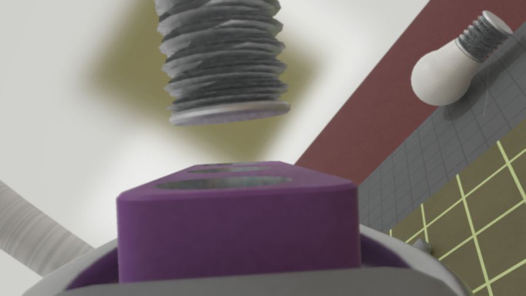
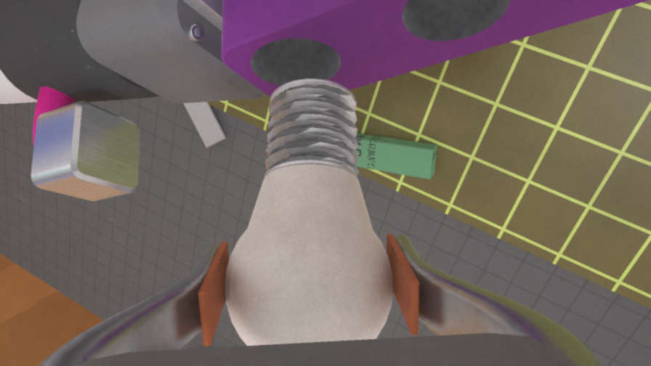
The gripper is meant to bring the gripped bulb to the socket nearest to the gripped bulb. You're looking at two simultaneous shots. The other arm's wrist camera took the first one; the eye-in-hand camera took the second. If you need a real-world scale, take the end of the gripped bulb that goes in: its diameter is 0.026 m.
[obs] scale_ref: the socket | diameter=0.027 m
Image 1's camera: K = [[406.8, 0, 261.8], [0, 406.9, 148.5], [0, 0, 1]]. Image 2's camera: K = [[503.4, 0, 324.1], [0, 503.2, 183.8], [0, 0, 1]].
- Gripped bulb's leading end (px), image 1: (231, 119)
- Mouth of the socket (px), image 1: (223, 182)
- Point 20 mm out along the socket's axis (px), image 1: (219, 80)
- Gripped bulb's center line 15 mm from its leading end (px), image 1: (223, 47)
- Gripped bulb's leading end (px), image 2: (313, 101)
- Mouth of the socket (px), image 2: (296, 64)
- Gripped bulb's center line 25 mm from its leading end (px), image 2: (311, 180)
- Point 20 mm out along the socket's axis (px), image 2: (297, 125)
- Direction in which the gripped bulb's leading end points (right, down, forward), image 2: [0.01, -0.93, 0.37]
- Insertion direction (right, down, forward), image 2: [-0.04, -0.95, 0.32]
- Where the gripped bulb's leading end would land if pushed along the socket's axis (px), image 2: (311, 63)
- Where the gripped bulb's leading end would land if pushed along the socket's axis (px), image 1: (234, 179)
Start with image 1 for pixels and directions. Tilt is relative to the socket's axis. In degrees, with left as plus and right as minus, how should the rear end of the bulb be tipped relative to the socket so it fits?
-4°
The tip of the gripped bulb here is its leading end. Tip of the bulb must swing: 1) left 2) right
1
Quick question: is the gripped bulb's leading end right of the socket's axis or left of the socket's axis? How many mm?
Right, 2.1 mm
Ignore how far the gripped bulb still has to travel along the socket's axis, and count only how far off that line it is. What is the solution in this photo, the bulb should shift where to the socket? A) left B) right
A
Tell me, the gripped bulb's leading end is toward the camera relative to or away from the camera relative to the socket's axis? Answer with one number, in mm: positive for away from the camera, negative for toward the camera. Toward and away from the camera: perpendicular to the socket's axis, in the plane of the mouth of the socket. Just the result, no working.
4.2
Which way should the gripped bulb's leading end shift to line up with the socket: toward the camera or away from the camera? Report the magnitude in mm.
Toward, 4.2 mm
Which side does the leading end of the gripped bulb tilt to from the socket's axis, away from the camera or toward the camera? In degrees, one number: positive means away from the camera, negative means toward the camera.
1
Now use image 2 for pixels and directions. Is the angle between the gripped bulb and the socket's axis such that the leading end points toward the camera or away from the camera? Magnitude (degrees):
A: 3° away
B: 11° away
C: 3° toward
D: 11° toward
A
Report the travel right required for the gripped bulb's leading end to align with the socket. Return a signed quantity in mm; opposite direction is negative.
-4.7
